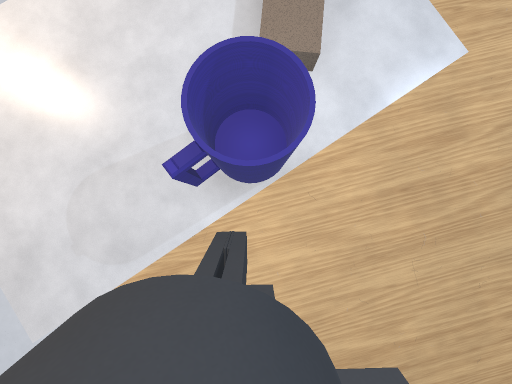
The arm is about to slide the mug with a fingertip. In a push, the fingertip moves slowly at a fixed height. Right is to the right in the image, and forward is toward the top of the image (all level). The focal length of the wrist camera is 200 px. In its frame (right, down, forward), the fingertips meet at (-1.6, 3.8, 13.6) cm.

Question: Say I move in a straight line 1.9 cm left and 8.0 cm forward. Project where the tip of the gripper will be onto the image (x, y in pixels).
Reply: (206, 132)

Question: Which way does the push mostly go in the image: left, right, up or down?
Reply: up

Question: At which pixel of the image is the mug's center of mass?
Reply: (244, 135)

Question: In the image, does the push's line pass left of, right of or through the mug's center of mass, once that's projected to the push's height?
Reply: Left of it

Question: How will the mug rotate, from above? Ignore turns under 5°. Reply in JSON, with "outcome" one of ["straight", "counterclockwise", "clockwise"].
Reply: {"outcome": "clockwise"}
